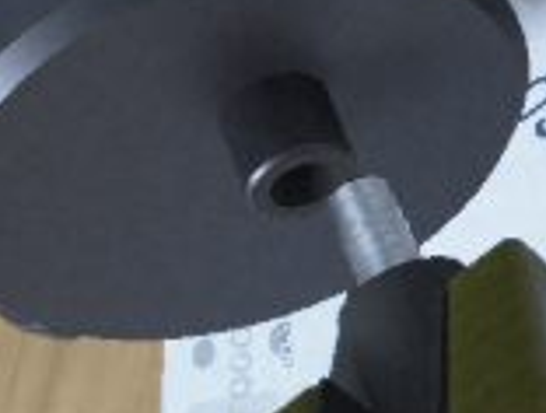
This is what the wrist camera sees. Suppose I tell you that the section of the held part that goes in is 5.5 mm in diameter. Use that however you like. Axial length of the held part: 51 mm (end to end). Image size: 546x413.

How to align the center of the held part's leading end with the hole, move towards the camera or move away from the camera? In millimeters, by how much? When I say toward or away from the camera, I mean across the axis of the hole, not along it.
6 mm away
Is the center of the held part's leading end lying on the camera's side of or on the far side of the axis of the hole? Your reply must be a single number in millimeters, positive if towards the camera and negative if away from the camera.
6
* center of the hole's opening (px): (303, 185)
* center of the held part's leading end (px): (355, 191)
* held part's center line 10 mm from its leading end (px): (399, 289)
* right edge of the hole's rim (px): (337, 171)
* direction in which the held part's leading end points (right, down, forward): [-0.39, -0.79, 0.47]
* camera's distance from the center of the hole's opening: 11.4 cm
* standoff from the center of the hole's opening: 6 mm
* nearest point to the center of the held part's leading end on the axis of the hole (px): (326, 241)
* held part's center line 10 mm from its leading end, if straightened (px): (396, 291)
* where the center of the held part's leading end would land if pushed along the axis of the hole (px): (331, 134)
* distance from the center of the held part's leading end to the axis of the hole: 7 mm
